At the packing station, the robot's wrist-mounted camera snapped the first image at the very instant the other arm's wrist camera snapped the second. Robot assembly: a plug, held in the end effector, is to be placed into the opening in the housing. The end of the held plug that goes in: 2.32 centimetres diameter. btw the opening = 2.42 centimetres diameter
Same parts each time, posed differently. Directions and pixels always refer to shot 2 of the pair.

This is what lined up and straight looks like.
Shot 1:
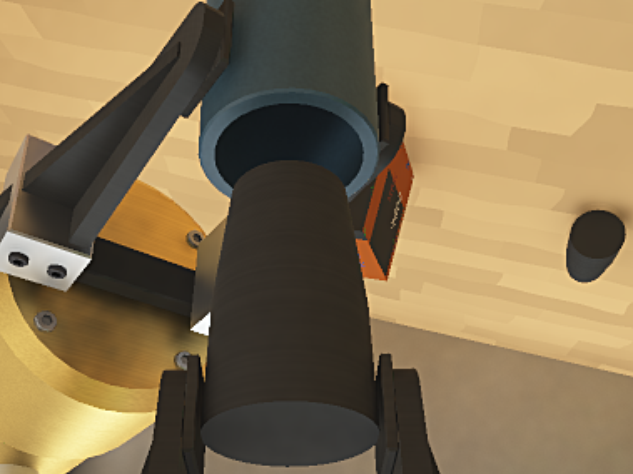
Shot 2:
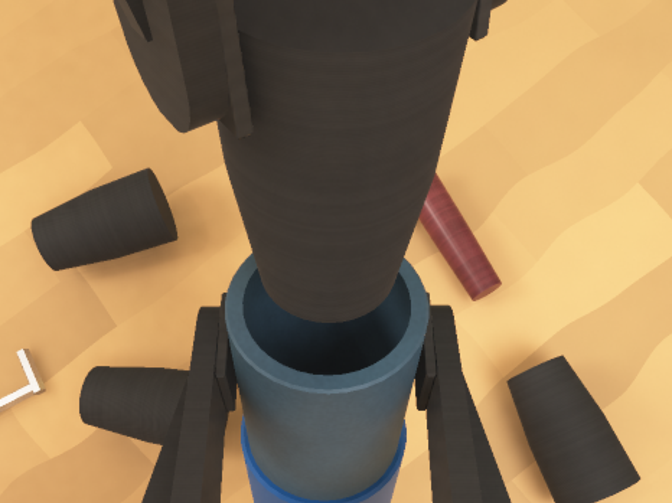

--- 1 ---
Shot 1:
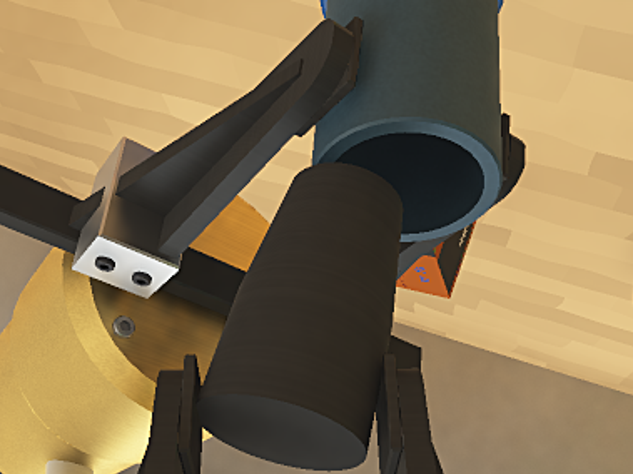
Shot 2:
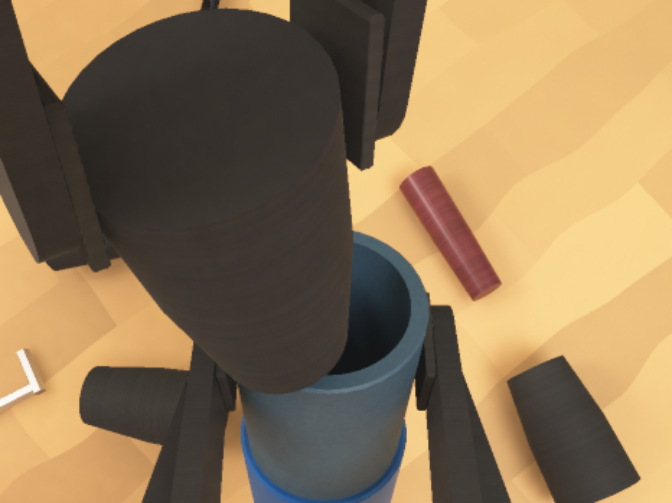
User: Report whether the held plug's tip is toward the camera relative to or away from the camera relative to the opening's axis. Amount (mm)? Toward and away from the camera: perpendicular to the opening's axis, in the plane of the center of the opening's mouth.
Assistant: Toward, 6.3 mm
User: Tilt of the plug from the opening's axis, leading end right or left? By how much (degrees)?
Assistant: Right, 8.1°
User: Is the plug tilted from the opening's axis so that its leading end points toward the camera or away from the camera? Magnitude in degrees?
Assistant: Away, 5.4°
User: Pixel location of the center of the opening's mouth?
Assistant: (327, 302)
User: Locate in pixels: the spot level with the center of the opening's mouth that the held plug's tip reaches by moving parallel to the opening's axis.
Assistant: (281, 340)

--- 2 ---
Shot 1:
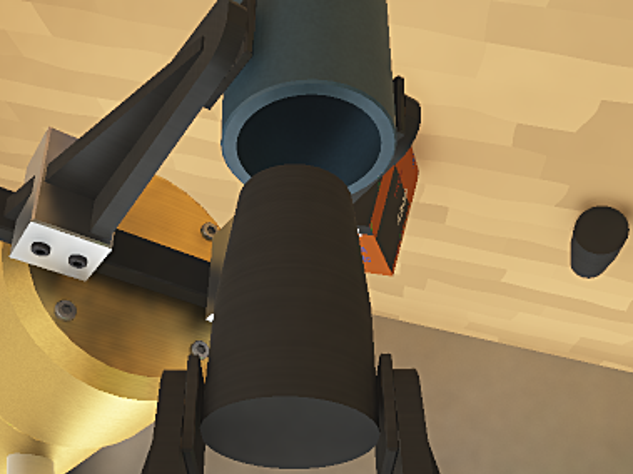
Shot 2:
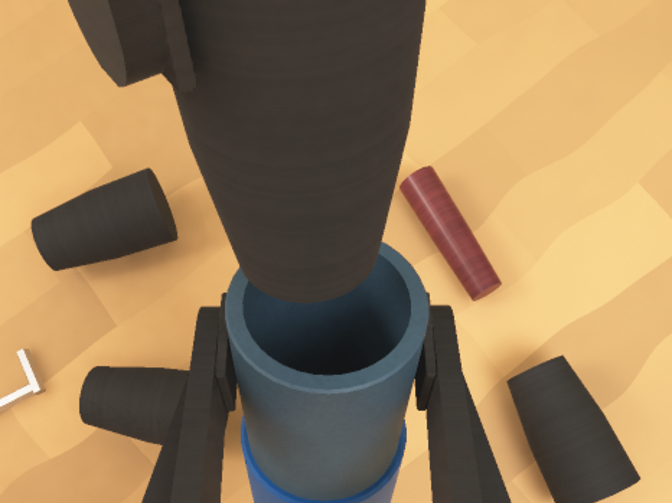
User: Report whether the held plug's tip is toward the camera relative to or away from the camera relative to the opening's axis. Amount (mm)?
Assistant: Toward, 0.2 mm
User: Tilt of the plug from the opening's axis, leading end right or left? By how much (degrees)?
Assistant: Right, 2.5°
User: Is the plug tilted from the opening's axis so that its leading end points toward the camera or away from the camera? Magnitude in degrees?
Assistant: Toward, 1.1°
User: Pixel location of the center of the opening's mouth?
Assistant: (327, 302)
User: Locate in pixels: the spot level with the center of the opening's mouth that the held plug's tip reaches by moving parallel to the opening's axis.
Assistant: (308, 303)

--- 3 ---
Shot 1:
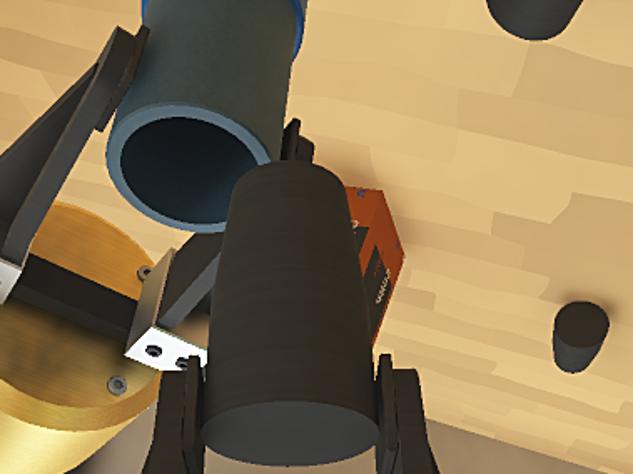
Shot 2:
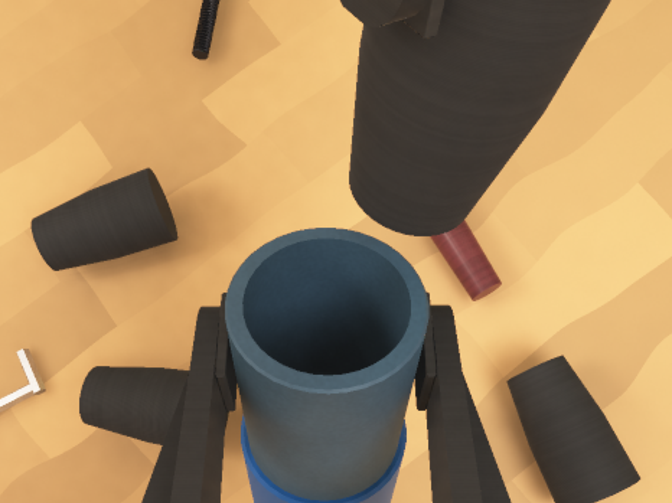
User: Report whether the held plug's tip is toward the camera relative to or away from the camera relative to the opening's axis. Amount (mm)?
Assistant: Away, 15.1 mm
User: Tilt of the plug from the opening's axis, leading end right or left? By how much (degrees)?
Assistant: Left, 8.2°
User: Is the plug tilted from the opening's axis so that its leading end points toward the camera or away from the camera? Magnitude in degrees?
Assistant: Away, 2.0°
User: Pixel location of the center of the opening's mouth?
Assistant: (327, 302)
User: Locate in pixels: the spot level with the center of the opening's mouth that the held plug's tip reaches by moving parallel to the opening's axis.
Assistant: (403, 230)

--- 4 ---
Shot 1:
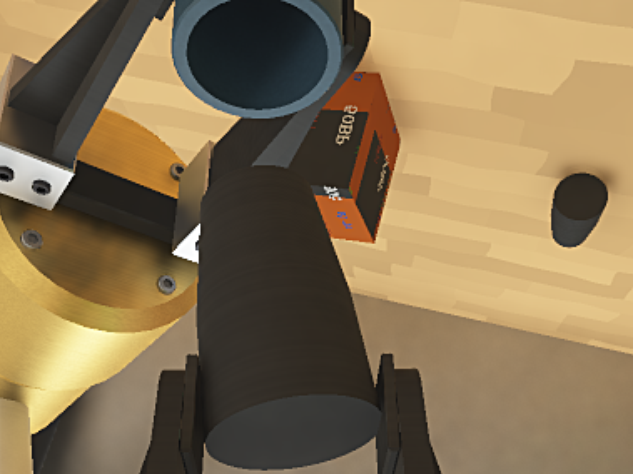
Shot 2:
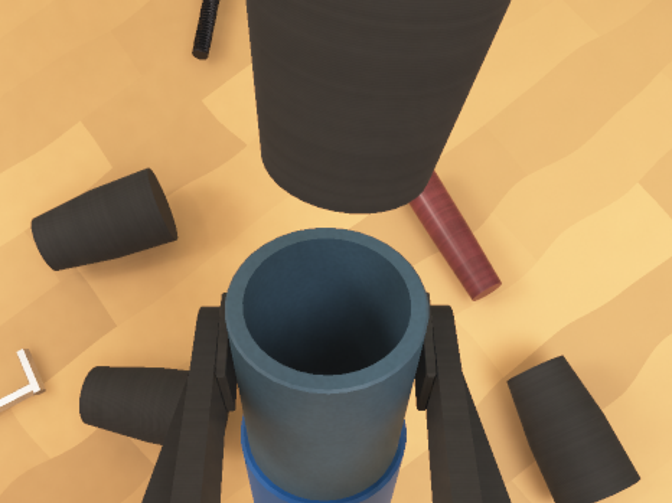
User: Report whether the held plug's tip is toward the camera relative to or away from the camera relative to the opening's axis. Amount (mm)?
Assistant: Toward, 2.0 mm
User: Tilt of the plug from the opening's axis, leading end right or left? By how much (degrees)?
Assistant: Left, 5.6°
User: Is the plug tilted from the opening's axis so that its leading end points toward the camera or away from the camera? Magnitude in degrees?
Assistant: Toward, 6.4°
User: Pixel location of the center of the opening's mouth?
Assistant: (327, 302)
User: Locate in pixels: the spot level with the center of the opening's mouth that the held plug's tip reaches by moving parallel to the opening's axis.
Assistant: (338, 314)
